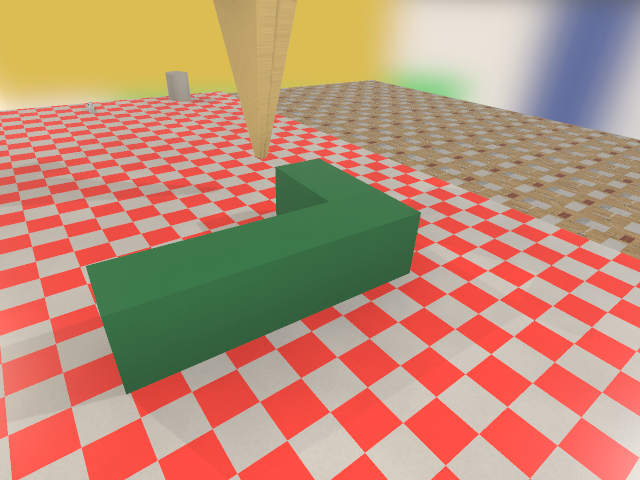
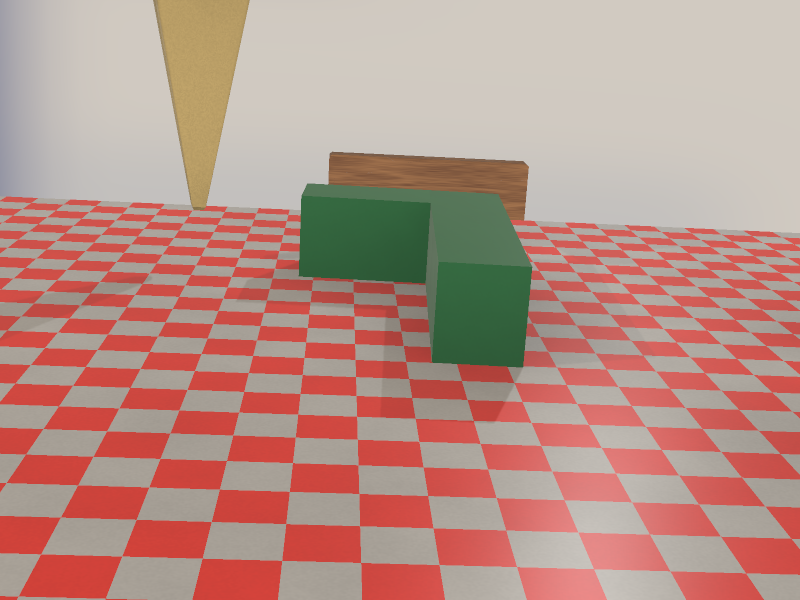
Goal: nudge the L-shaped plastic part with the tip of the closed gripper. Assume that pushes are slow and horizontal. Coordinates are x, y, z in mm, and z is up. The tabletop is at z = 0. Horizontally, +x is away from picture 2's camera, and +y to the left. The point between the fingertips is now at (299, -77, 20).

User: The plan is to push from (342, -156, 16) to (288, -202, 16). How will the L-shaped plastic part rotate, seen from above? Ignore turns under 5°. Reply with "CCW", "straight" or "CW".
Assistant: CW
